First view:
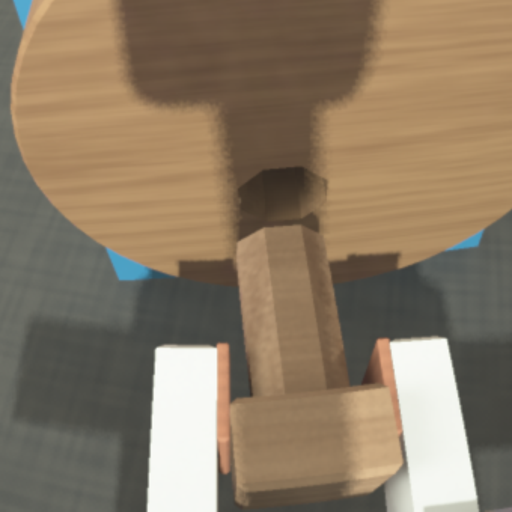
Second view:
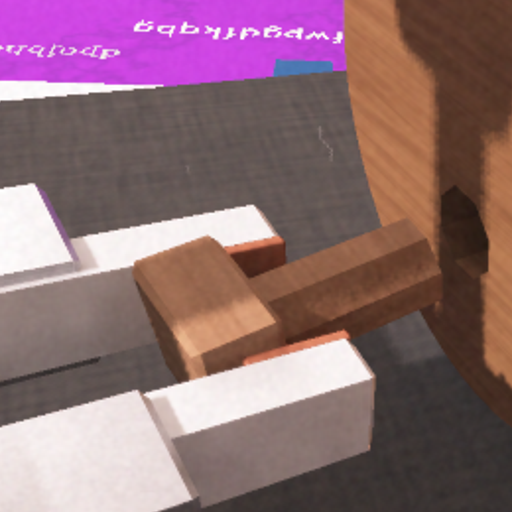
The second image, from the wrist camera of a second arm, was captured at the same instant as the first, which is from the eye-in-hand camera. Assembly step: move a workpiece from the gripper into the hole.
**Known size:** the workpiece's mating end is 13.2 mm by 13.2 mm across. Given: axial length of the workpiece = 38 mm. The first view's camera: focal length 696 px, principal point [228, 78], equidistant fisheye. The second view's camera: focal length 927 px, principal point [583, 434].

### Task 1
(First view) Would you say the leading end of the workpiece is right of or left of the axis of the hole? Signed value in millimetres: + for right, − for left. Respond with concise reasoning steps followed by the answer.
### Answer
Tip at [279, 247], hole at [283, 195]
Gap along the axis ≈ 7.4 mm
Pushed straight in, it lands at [275, 209]
Its miss has a component of 9.3 px left
Scale that way ≈ 6.32 px/mm
Offset = 9.3 / 6.32 = 1.5 mm
Final answer: -1.5
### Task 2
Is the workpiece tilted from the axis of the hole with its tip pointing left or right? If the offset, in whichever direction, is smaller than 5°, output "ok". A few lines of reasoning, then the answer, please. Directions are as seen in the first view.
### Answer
Tip at [279, 247]
30 mm back along its center line: [305, 437]
If it were straight, that would be at [297, 434]
The difference has a component of 7.1 px right
At about 7.55 px/mm, that's 7.1 / 7.55 = 0.9 mm
Its tail end leans asin(0.9 / 30) = 2° that way, so its tip points left
Final answer: ok
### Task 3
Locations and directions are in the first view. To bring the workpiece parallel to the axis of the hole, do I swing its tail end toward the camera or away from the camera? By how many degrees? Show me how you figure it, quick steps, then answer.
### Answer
If it were straight, the workpiece would be seen about 58° from end-on
It's seen about 62° from end-on
Its tail end leans 62 - 58 = 4° away from the camera, so its tip points toward the camera
Final answer: Toward, 4°
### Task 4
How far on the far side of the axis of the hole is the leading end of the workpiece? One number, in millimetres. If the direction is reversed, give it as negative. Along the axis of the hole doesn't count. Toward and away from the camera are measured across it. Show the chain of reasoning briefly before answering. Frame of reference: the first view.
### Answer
The first view: tip at [279, 247], hole at [283, 195]
The second view: tip at [418, 261], hole at [464, 233]
Let g be the gap along the axis, d the offset away from the first view's camera, and s the offset to the right in the first view
s ≈ -1.5 mm
In the first view it looks 8.0 mm out along the axis: 0.81 g + 0.59 d = 8.0
In the second view it looks 1.9 mm across the axis (down is positive): 0.81 d + 0.59 s = 1.9
Solving: g = 7.4 mm, d = 3.4 mm
Final answer: 3.4
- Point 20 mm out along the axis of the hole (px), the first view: [296, 308]
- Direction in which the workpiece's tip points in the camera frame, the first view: [-0.08, -0.73, 0.67]
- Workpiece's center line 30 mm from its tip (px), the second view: [234, 337]
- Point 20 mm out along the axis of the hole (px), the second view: [345, 270]
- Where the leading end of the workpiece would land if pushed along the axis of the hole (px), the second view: [459, 247]
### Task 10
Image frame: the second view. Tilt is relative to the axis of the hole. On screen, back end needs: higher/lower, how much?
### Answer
Higher, 4°
